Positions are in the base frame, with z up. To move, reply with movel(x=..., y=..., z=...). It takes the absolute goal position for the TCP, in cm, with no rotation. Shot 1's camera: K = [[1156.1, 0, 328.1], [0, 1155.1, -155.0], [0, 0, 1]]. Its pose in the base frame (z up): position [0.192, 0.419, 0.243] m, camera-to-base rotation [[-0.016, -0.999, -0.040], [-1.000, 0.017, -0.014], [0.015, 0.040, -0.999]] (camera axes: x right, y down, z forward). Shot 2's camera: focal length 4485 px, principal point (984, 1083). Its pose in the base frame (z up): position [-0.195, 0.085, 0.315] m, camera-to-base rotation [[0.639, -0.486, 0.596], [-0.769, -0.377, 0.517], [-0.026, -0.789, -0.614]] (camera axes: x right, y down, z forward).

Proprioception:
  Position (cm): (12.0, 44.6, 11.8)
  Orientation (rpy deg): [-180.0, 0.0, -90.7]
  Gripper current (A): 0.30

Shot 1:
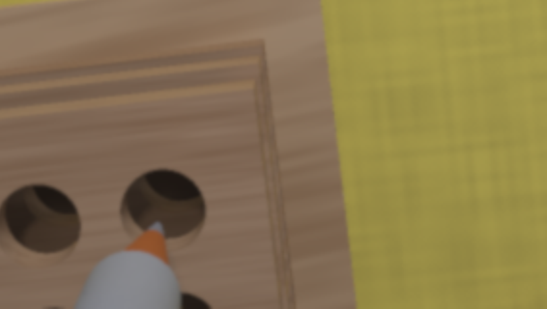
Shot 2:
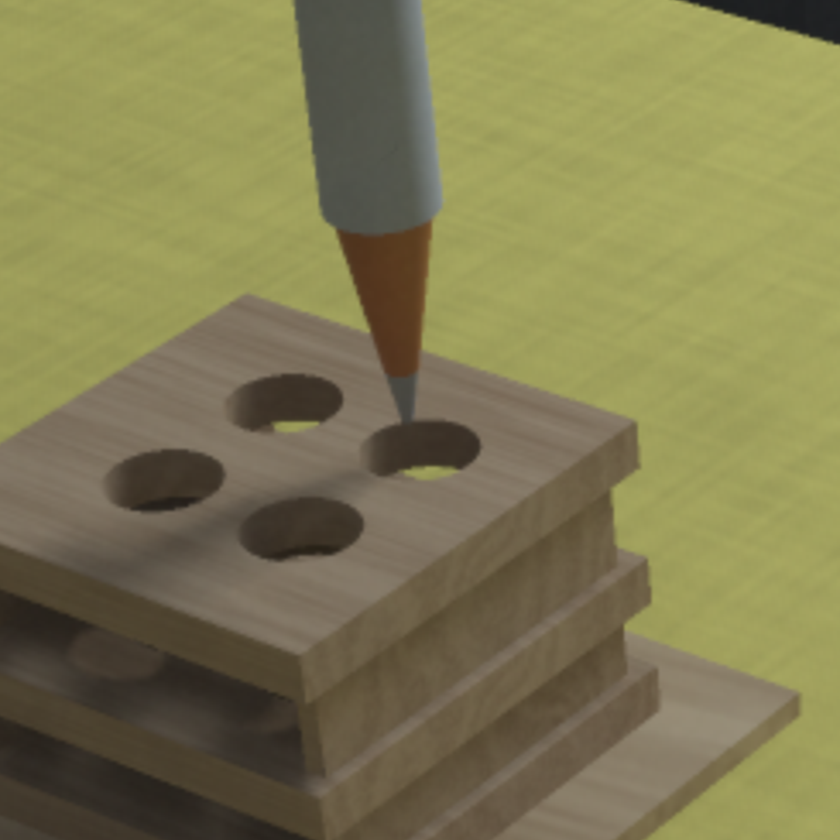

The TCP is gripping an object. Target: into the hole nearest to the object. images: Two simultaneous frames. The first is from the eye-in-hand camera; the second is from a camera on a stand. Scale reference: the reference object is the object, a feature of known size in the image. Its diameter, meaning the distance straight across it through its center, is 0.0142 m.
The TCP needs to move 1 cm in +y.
movel(x=12.0, y=45.6, z=11.8)
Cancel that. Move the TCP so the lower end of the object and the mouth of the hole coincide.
movel(x=12.1, y=44.6, z=11.4)
